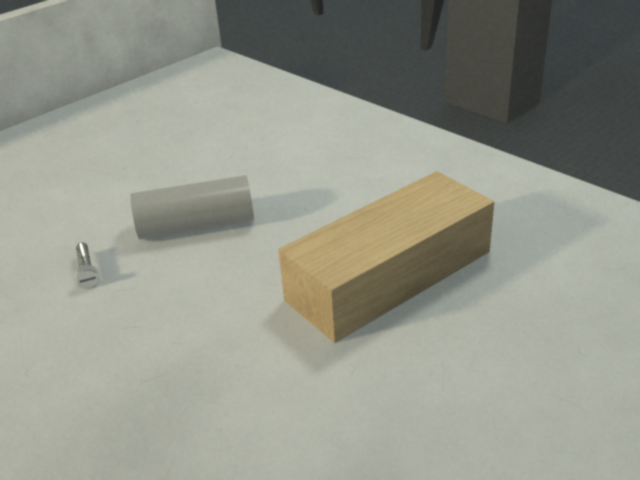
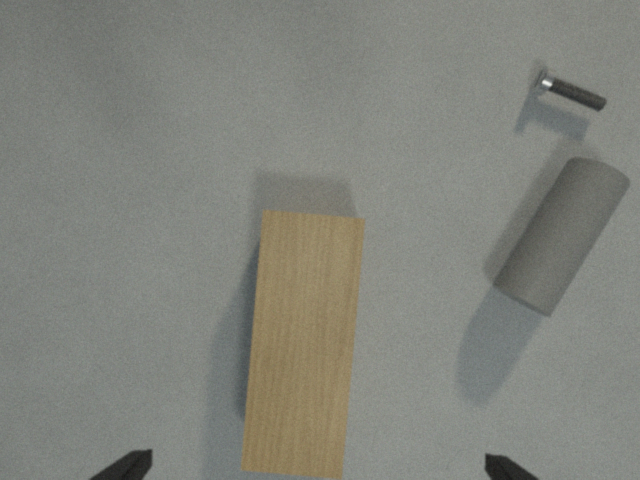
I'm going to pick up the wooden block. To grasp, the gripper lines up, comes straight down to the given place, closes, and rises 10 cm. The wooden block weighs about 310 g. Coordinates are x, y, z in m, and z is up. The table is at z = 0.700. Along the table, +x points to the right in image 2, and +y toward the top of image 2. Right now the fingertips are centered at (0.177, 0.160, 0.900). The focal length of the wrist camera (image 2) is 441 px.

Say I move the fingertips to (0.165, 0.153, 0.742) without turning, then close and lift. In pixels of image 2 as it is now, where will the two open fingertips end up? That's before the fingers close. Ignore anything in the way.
(227, 341) and (372, 343)

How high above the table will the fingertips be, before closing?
0.042 m

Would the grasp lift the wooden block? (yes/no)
yes

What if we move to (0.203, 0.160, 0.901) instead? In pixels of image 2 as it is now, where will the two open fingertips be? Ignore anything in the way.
(246, 459) and (581, 463)

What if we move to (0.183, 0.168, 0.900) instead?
(173, 428) and (504, 433)

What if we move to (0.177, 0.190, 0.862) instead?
(192, 320) and (446, 324)
